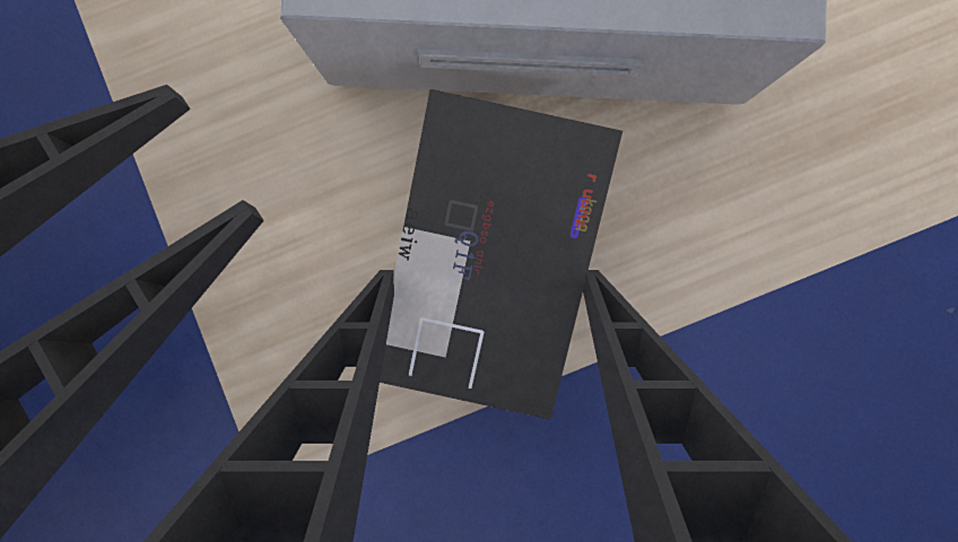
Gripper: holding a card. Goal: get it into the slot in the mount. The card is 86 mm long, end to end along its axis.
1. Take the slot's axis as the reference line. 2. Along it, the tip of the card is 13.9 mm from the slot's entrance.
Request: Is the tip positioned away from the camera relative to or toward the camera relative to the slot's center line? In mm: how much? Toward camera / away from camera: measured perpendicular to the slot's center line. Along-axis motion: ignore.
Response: Toward, 4.9 mm

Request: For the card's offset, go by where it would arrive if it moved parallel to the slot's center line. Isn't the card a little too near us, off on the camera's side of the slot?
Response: Yes

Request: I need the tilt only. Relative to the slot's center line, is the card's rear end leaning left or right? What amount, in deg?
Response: Left, 10°

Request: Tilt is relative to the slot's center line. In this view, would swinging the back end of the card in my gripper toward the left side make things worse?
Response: Yes

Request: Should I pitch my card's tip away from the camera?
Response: Yes.

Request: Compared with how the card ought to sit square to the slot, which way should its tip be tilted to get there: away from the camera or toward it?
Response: Away from the camera

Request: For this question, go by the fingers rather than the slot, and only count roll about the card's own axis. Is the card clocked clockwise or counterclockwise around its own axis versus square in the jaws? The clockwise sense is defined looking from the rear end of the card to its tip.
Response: Counterclockwise

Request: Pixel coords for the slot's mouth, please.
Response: (528, 66)

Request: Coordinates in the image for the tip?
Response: (526, 109)

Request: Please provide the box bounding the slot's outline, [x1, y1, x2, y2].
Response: [429, 60, 629, 73]

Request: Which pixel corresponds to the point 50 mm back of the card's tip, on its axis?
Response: (487, 284)

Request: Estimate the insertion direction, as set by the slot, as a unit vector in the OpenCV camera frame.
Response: [0.05, -1.00, 0.04]

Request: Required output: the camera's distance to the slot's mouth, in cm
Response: 18.2 cm

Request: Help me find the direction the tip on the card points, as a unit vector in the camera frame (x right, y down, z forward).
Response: [0.21, -0.96, -0.17]

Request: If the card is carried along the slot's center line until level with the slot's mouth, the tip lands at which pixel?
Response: (528, 60)

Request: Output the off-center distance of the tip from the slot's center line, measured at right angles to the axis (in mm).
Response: 4.9 mm
